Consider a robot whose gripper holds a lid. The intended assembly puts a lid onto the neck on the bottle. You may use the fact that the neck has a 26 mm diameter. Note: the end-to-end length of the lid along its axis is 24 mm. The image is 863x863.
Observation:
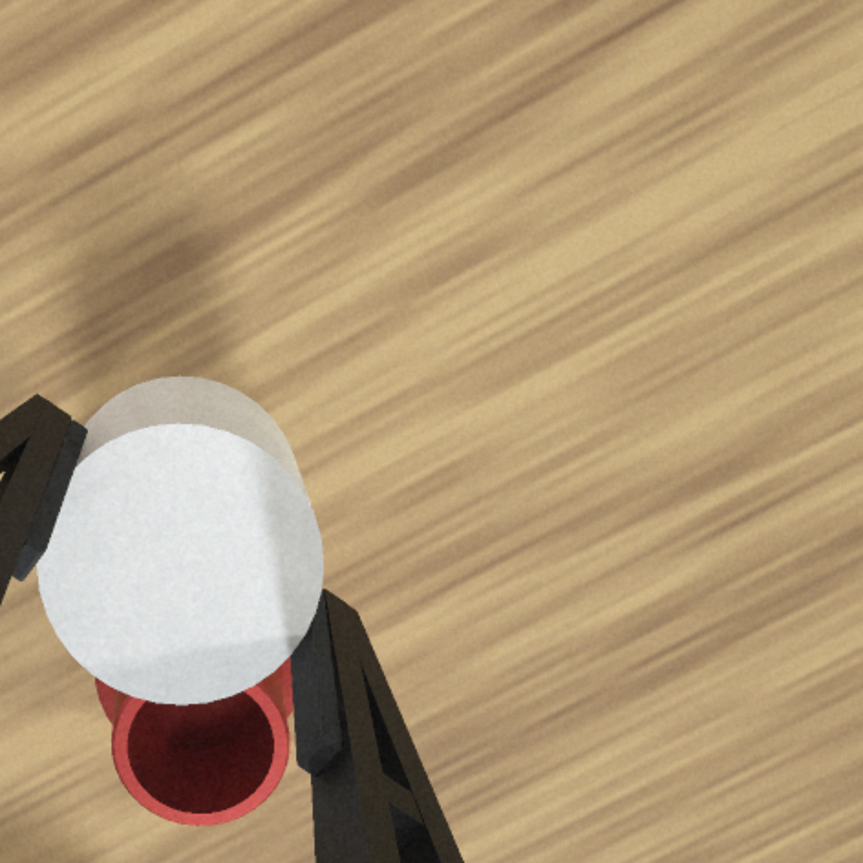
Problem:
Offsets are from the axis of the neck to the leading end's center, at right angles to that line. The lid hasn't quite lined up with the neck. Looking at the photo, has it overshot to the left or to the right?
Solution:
It has overshot to the left.
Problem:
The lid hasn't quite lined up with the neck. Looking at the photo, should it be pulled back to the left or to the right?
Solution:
It should be pulled back to the right.
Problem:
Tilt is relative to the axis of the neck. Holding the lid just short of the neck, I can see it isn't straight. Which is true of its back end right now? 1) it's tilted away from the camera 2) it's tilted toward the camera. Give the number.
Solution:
2
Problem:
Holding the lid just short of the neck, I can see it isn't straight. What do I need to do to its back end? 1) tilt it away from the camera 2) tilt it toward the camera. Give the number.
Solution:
1
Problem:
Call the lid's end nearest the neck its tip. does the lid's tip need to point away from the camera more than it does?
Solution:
no
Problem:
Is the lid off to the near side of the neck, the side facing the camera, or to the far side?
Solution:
near
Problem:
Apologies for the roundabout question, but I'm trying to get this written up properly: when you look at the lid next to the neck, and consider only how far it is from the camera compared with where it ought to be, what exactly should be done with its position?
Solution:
Move it farther from the camera
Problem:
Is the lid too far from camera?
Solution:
No
